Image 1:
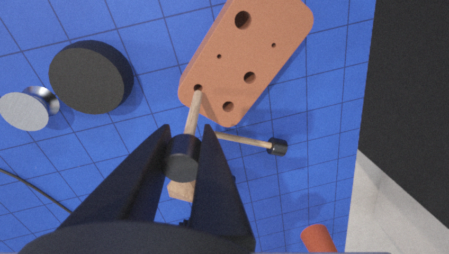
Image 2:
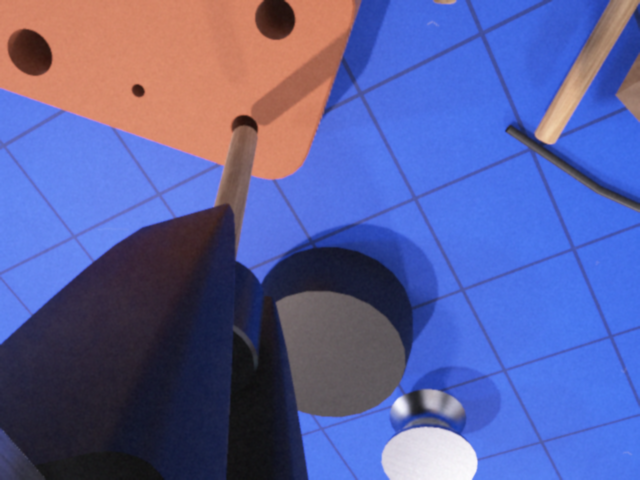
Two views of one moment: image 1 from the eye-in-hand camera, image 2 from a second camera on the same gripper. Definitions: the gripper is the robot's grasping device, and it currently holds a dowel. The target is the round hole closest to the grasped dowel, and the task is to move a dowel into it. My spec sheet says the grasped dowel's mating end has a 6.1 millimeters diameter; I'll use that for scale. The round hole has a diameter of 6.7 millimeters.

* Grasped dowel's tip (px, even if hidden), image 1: (198,93)
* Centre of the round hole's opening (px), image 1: (198,88)
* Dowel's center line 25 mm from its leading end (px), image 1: (194,111)
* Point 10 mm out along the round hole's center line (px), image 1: (198,93)
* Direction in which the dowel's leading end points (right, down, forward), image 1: [0.00, -0.56, 0.83]
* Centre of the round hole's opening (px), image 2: (244,128)
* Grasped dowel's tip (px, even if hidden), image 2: (245,136)
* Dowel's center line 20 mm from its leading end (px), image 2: (236,176)
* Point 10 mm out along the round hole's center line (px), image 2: (235,142)
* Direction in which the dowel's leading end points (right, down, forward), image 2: [0.00, -0.56, 0.83]
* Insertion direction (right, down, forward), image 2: [0.12, -0.48, 0.87]
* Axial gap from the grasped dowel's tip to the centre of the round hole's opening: 6.7 mm
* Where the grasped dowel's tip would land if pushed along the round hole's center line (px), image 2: (251,127)
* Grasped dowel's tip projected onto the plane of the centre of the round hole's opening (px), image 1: (198,90)

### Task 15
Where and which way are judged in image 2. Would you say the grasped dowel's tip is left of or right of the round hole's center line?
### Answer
Right

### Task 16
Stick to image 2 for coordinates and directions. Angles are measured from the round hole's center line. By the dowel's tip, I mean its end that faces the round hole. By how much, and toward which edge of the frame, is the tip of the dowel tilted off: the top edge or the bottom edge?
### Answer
5.3° toward the top edge

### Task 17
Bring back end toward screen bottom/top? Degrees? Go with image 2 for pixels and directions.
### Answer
Toward screen top, 5.3°

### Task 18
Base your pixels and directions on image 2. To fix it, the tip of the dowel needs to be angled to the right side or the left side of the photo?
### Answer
It needs to be angled to the right side.

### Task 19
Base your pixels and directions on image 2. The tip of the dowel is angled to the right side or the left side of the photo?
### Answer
It is angled to the left side.

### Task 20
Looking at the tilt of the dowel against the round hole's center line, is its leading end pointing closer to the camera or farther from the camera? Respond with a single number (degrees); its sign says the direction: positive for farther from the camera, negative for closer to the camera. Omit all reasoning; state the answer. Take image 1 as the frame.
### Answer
-5.1

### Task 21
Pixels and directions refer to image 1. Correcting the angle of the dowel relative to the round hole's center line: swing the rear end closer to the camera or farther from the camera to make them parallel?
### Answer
Closer

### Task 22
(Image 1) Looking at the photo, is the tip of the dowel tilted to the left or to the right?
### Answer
To the right.

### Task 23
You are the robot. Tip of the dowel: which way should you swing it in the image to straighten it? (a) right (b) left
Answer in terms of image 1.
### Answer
b
